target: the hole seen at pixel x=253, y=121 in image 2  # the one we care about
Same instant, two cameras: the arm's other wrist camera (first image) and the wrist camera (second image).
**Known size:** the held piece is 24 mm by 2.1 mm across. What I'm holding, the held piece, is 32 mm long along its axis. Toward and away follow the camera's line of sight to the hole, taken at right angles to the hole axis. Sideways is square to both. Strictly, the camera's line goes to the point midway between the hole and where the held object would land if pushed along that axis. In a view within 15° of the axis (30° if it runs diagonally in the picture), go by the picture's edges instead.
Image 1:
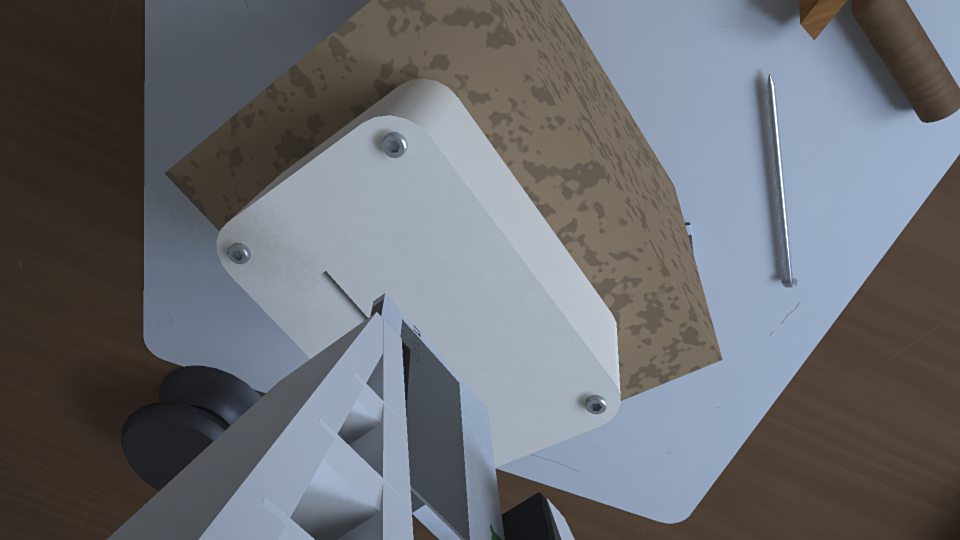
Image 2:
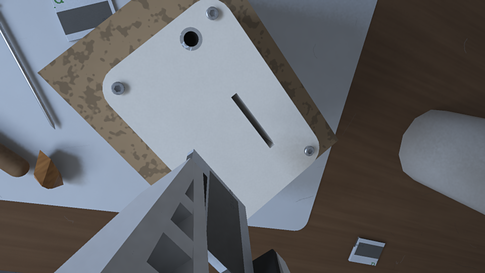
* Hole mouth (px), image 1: (364, 321)
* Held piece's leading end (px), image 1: (432, 355)
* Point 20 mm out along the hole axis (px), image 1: (326, 394)
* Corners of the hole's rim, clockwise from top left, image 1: (316, 276), (325, 270), (409, 364), (400, 369)
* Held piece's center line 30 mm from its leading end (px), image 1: (432, 507)
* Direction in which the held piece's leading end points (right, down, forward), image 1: [-0.07, -0.38, 0.92]
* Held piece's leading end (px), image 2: (217, 180)
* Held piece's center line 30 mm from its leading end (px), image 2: (217, 257)
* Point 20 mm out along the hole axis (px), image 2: (274, 135)
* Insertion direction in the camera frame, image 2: [-0.28, -0.24, 0.93]
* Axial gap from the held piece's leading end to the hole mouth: 21.9 mm
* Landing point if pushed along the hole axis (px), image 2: (204, 157)
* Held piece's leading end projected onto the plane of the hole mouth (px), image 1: (459, 277)

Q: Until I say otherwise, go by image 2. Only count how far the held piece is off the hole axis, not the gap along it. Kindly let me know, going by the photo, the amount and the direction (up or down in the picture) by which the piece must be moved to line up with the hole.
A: Up, 11.7 mm

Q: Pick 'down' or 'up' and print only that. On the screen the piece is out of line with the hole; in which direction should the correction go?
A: up

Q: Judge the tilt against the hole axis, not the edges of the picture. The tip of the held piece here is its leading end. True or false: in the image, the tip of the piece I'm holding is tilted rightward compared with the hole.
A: True

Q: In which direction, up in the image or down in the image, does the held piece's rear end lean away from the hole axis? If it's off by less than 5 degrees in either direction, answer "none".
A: Down

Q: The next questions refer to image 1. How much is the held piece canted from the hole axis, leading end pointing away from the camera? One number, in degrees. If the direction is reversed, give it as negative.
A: 12.3

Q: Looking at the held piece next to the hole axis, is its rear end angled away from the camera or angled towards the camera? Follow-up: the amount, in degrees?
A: Towards, 12.3 degrees

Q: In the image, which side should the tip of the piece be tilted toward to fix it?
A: Right
